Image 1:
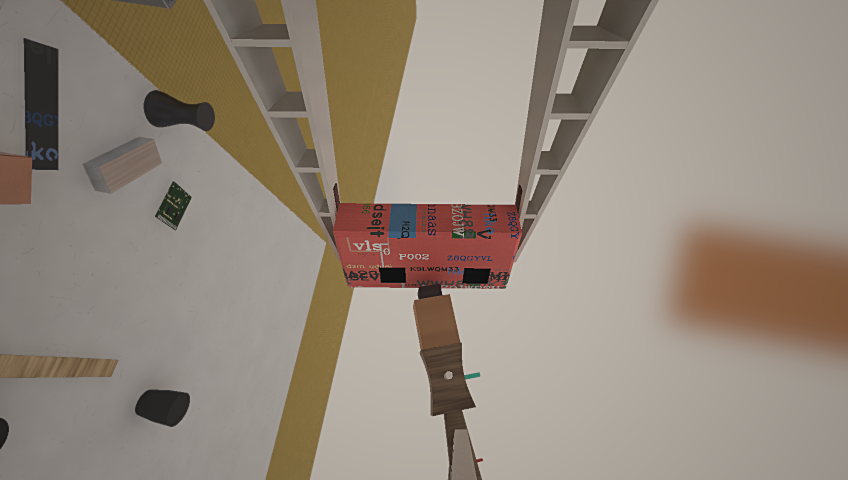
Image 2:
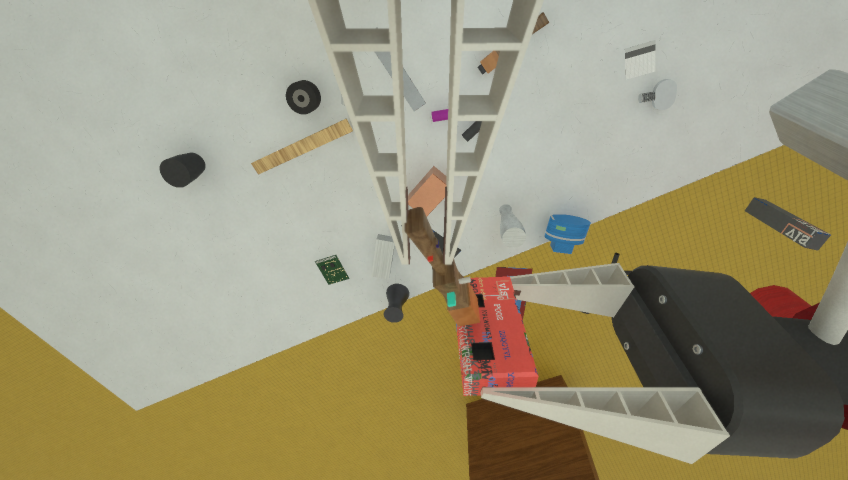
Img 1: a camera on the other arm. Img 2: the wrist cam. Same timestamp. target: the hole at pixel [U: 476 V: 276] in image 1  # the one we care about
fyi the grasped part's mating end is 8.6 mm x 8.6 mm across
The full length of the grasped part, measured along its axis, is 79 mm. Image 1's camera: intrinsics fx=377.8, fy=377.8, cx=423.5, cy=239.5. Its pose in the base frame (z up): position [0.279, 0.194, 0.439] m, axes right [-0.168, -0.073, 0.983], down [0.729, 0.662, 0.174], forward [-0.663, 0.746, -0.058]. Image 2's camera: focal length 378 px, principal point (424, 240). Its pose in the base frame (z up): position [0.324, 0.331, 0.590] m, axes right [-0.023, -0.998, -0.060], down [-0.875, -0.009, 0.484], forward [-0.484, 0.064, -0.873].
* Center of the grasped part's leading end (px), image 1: (428, 288)
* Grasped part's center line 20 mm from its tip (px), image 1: (438, 338)
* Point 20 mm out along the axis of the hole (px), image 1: (480, 321)
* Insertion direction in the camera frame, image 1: [0.01, -0.75, 0.66]
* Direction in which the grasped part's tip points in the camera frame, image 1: [-0.18, -0.91, 0.37]
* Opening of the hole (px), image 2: (482, 350)
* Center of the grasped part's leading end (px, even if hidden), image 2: (470, 316)
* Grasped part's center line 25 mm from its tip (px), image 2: (456, 293)
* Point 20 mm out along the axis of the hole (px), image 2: (485, 324)
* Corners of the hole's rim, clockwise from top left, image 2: (471, 342), (491, 342), (494, 359), (473, 360)
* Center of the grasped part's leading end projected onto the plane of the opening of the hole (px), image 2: (470, 320)
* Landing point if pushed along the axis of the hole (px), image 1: (428, 281)
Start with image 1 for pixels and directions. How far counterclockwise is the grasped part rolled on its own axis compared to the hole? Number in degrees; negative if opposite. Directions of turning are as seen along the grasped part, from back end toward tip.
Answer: -2
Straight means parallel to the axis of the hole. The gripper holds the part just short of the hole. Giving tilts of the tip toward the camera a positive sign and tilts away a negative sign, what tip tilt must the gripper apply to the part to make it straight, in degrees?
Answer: -20°
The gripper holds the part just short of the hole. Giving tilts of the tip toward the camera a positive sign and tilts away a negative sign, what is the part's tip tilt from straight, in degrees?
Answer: +20°
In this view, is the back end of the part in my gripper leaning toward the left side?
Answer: No
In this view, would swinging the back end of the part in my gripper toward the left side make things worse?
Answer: No
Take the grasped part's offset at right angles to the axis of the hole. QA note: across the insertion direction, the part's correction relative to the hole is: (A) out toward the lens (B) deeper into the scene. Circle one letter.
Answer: A
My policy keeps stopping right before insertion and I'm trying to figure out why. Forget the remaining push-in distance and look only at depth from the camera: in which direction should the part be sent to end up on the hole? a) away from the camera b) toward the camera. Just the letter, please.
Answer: b
